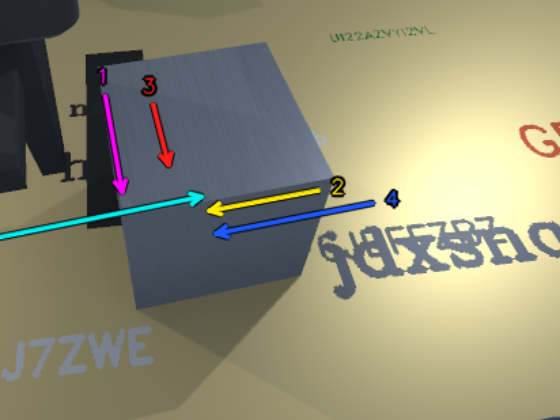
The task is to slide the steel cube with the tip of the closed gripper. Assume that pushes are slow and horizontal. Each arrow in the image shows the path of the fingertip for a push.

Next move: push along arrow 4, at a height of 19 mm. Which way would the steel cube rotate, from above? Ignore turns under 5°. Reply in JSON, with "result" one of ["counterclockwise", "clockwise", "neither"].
{"result": "clockwise"}

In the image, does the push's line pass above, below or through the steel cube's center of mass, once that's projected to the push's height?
Below it

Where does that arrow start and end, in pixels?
From (373, 203) to (216, 233)
